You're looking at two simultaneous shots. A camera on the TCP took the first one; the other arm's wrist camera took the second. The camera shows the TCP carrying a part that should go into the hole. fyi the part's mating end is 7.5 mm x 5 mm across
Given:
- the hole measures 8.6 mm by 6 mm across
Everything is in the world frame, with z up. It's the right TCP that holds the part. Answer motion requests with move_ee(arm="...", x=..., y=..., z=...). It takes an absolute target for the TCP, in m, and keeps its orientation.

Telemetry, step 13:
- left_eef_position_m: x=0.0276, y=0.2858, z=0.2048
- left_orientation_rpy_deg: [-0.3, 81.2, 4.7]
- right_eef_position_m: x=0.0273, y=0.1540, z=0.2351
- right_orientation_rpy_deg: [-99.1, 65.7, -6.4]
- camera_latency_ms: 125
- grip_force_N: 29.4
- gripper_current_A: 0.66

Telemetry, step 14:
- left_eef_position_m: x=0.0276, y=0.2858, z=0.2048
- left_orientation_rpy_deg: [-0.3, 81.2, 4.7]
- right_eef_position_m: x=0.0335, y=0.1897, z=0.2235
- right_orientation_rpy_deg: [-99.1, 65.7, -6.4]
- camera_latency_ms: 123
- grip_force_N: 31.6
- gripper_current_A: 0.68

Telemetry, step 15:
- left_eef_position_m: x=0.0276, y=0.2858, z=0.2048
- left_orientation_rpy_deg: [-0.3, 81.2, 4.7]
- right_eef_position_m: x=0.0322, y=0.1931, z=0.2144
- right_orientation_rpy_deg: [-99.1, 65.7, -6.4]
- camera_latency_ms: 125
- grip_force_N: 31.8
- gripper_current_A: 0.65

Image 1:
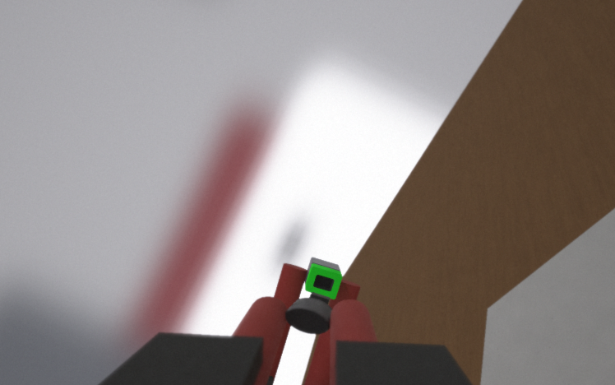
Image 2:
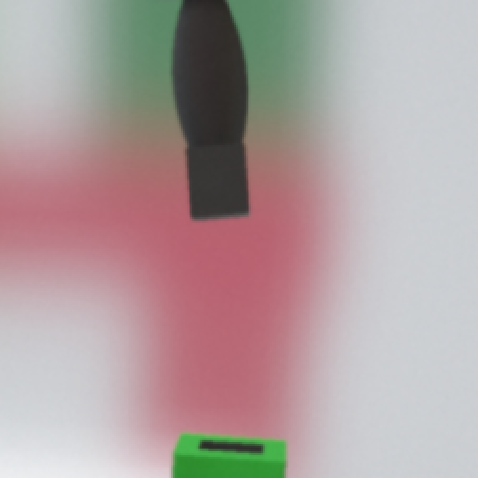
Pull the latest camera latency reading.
125 ms
